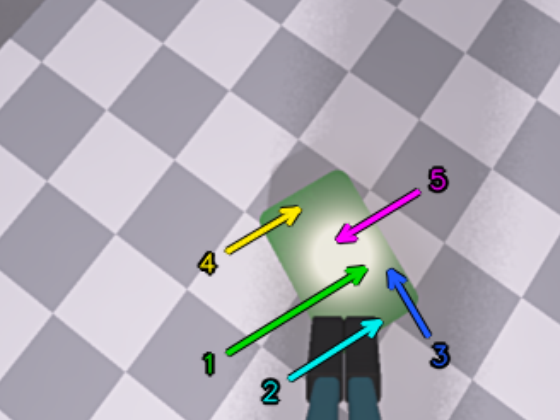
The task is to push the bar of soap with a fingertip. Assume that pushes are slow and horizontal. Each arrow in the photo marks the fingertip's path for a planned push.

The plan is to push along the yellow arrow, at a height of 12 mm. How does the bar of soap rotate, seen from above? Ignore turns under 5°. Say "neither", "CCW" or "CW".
CW
